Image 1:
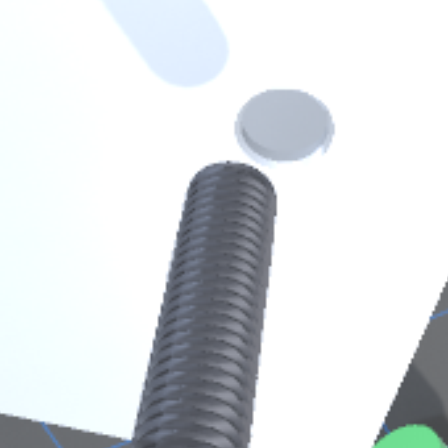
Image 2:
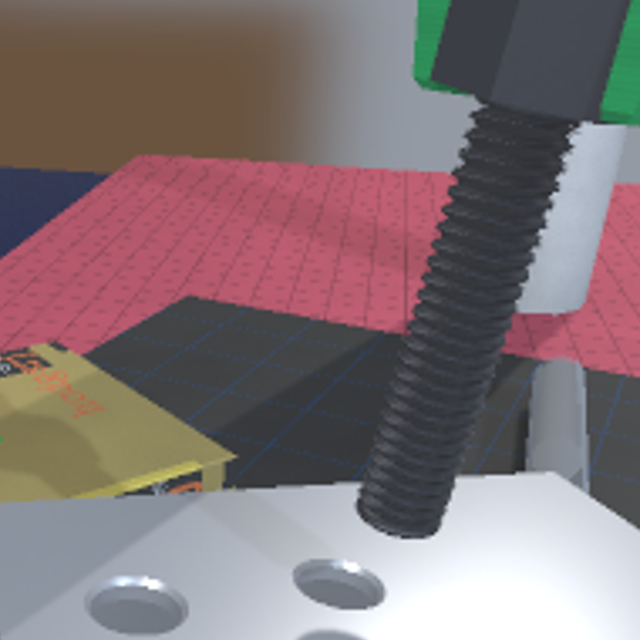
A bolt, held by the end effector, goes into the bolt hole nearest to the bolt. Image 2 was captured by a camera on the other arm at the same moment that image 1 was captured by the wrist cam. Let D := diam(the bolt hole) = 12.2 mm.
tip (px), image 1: (232, 196)
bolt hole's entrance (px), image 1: (284, 129)
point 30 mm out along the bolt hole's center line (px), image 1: (281, 277)
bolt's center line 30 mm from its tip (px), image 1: (203, 369)
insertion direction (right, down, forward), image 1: [0.03, -0.49, 0.87]
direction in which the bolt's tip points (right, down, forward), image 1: [0.08, -0.49, 0.87]
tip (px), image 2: (396, 517)
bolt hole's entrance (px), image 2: (339, 583)
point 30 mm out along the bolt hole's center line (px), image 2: (386, 387)
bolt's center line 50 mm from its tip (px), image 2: (528, 108)
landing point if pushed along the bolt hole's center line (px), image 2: (373, 605)
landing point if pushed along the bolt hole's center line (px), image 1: (237, 132)
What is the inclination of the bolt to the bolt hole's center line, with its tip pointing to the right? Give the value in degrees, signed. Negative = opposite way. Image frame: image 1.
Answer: +3
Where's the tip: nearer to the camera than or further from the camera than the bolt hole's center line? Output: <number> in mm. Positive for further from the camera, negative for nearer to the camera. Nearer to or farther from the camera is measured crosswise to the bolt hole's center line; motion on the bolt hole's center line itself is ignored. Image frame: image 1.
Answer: +1
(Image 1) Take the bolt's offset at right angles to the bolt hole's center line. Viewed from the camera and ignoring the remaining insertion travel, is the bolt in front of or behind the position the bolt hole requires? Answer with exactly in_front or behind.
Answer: behind
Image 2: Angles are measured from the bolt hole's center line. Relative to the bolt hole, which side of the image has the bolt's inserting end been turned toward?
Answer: Left
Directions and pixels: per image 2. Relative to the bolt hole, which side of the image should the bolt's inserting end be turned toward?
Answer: Right
